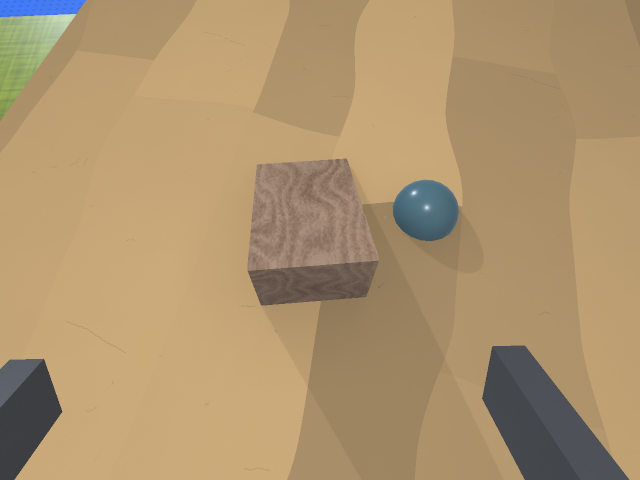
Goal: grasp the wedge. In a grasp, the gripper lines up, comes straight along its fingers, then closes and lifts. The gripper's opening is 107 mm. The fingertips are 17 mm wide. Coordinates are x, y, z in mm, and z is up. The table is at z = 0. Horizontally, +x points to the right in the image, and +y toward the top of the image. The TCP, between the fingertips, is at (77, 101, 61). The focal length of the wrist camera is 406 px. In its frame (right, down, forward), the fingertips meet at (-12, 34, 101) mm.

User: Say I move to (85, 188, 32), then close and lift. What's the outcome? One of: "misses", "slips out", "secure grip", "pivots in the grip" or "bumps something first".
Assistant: misses

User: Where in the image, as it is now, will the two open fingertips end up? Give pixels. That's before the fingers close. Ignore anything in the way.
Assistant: (178, 168) and (439, 164)

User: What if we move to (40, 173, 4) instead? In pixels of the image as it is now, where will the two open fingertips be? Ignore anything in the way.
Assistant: (93, 233) and (330, 228)
